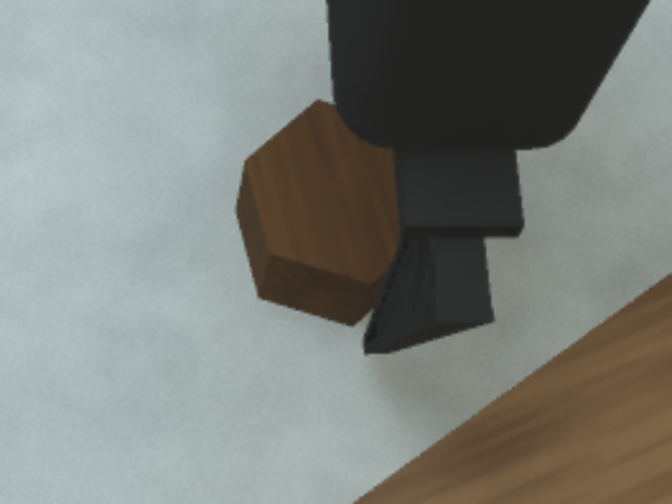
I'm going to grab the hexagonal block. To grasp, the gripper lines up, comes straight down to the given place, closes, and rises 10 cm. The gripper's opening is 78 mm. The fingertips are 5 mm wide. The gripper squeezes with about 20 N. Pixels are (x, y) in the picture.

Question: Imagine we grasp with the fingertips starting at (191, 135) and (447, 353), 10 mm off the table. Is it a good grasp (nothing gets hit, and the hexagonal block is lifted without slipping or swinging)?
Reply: Yes.
